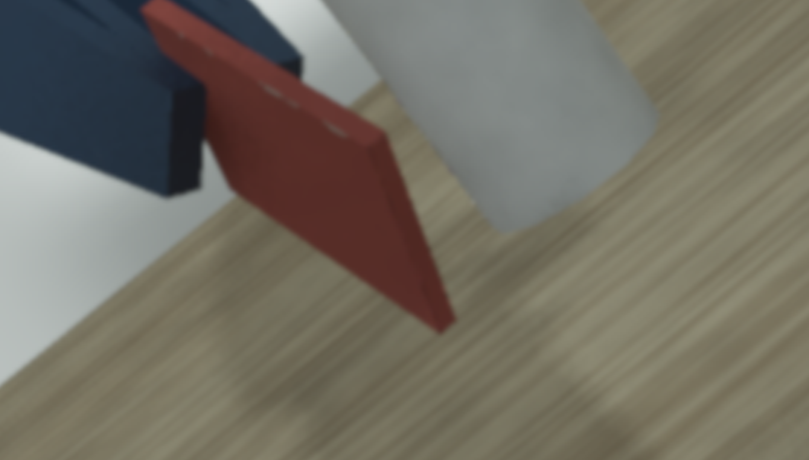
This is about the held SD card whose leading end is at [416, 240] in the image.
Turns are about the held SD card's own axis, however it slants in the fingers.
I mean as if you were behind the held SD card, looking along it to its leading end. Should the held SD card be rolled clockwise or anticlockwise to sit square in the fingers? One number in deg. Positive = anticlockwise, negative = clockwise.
27
